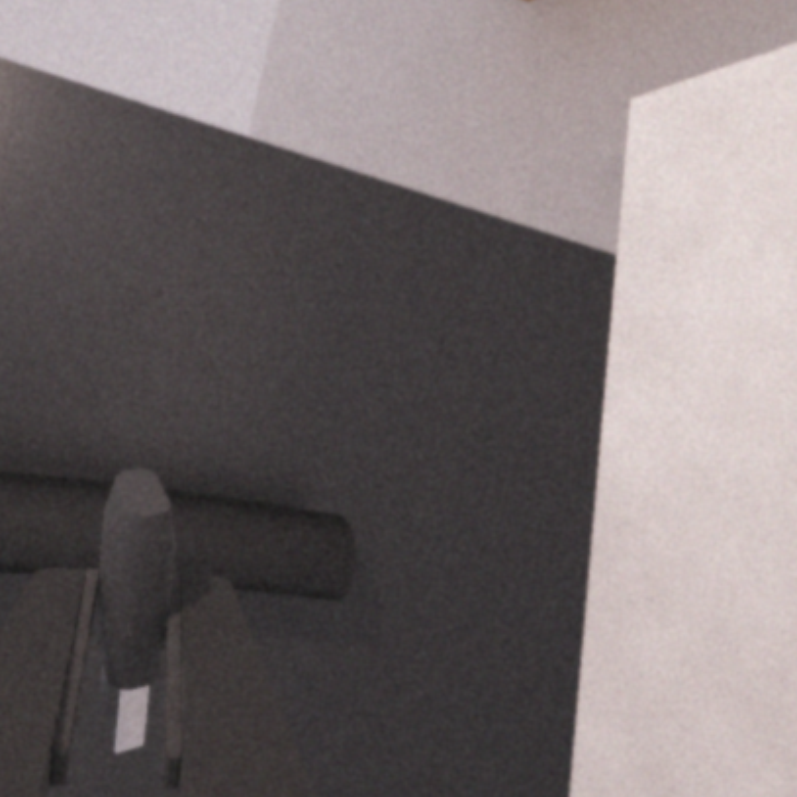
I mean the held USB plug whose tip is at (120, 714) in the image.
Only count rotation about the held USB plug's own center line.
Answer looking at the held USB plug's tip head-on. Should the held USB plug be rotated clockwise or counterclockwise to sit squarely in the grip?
Counterclockwise
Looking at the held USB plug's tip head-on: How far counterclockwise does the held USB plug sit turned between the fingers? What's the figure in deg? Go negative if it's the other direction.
-18
